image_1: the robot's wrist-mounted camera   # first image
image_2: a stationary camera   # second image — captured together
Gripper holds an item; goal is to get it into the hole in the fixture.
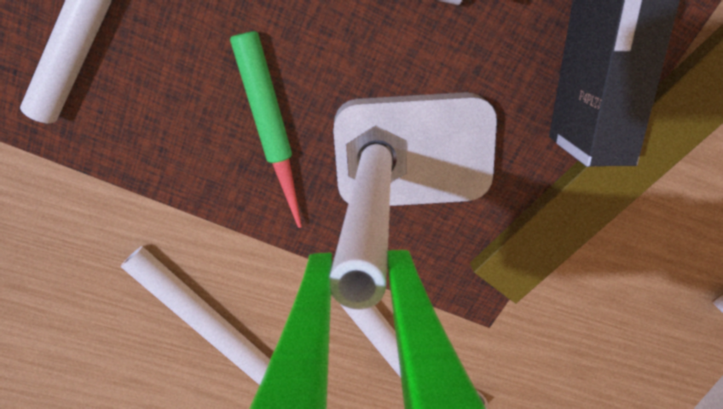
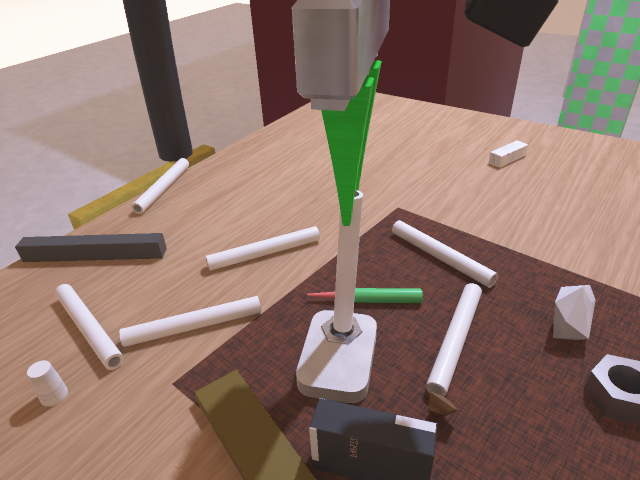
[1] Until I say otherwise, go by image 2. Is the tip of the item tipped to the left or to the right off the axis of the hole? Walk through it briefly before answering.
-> Tip at (342, 326)
50 mm back along its center line: (346, 274)
If it were straight, that would be at (341, 277)
The difference has a component of 4.6 px to the right
At about 1.37 px/mm, that's 4.6 / 1.37 = 3.4 mm
Its tail end leans asin(3.4 / 50) = 4° that way, so its tip points to the left
So: left
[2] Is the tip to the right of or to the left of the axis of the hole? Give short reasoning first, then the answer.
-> Tip at (342, 326), hole at (341, 328)
Gap along the axis ≈ 2.4 mm
Pushed straight in, it lands at (342, 328)
Its miss has a component of 1.1 px to the right
Scale that way ≈ 1.26 px/mm
Offset = 1.1 / 1.26 = 0.9 mm
So: right
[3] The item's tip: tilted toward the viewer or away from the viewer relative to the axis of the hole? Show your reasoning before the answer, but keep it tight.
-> Tip at (342, 326)
50 mm back along its center line: (346, 274)
If it were straight, that would be at (341, 277)
The difference has a component of 3.6 px away from the viewer
At about 0.88 px/mm, that's 3.6 / 0.88 = 4.1 mm
Its tail end leans asin(4.1 / 50) = 5° that way, so its tip points toward the viewer
So: toward
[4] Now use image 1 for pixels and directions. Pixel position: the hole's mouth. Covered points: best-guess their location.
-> (376, 159)
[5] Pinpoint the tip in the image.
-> (376, 159)
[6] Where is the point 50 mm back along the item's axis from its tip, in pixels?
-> (370, 196)
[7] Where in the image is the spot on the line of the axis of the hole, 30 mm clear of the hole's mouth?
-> (380, 182)
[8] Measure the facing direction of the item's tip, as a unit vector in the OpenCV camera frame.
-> [0.07, -0.37, 0.93]
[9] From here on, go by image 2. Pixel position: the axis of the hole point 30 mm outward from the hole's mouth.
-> (341, 300)
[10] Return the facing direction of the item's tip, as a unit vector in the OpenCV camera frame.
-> [-0.02, 0.85, 0.53]
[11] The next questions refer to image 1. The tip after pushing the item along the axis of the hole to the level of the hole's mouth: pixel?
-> (376, 157)
